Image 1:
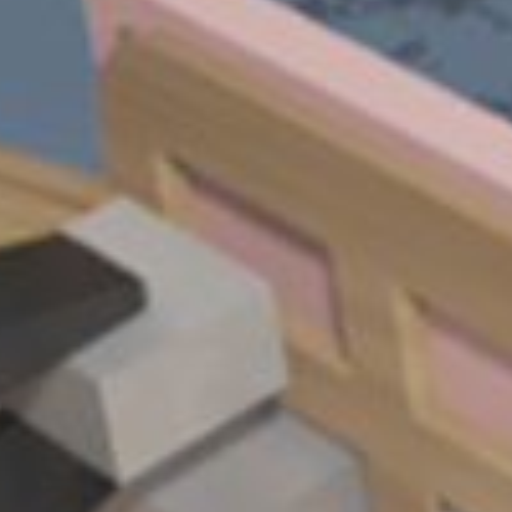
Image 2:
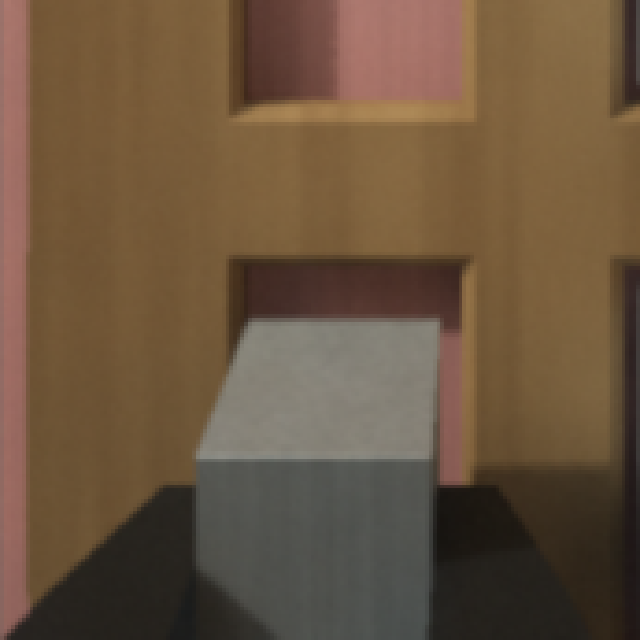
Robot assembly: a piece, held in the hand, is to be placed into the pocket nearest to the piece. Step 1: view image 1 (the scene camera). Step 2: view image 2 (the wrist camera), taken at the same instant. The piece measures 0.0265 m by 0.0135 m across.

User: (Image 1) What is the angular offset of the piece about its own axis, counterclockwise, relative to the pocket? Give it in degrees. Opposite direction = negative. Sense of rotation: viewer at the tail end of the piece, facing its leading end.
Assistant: 0
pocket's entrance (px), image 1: [250, 261]
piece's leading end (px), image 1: [205, 287]
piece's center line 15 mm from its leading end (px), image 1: [94, 351]
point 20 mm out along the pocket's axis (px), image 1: [105, 345]
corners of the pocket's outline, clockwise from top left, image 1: [157, 154], [324, 249], [344, 370], [180, 272]
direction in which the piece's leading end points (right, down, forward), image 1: [0.68, -0.43, 0.60]
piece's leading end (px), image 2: [344, 506]
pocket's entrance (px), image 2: [351, 468]
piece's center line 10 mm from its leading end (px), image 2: [332, 577]
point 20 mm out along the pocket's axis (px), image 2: [327, 605]
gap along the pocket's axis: 6.4 mm
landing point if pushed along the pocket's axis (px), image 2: [351, 468]
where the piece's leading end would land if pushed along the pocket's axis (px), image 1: [250, 261]
